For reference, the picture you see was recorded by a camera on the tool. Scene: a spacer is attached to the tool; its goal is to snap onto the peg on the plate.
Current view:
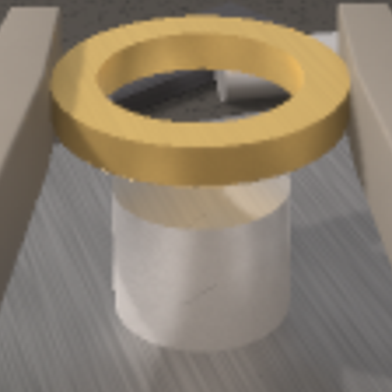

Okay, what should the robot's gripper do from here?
It's lined up and straight, so push it straight on.
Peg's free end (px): (200, 182)
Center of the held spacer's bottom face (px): (200, 113)
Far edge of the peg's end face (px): (200, 139)
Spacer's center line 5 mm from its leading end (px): (199, 76)
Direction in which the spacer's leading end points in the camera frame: [0.01, 0.96, 0.27]
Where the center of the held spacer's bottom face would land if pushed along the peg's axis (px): (201, 182)
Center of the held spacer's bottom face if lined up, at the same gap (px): (200, 113)
